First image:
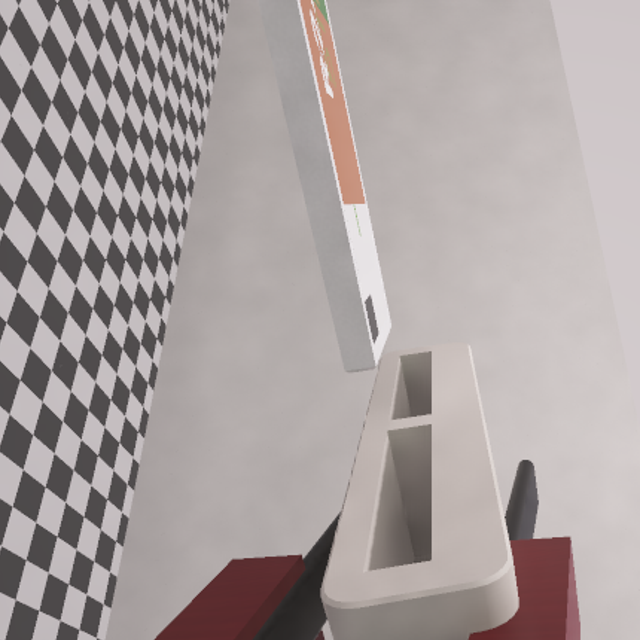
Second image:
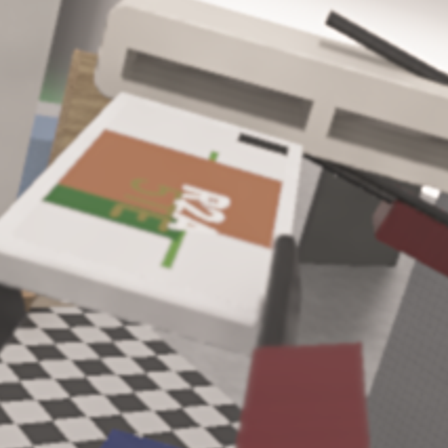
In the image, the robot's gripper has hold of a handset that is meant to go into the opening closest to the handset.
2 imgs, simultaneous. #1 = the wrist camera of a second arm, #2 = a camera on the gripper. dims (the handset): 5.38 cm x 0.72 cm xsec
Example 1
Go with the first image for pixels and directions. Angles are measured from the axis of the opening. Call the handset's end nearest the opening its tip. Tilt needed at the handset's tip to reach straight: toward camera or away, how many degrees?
Away, 3°

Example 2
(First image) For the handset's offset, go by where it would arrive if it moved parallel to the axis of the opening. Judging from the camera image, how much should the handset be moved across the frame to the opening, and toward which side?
9.1 mm toward the right

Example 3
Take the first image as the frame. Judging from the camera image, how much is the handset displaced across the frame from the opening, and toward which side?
9.1 mm toward the left

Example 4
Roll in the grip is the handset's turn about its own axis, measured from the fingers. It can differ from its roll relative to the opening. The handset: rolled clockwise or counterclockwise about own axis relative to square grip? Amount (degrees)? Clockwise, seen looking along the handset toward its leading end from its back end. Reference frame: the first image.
clockwise, 22 degrees
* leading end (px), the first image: (372, 347)
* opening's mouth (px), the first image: (413, 380)
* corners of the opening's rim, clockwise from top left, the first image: (399, 355), (431, 351), (431, 414), (388, 420)
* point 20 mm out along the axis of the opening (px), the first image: (399, 309)
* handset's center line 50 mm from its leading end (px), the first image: (328, 143)
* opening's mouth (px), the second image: (216, 90)
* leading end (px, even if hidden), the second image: (209, 130)
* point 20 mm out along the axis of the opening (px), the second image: (212, 107)
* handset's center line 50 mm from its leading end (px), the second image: (181, 185)
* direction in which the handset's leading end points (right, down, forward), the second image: [0.10, -0.36, 0.93]
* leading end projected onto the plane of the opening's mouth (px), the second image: (211, 120)
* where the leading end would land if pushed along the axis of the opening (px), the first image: (380, 386)
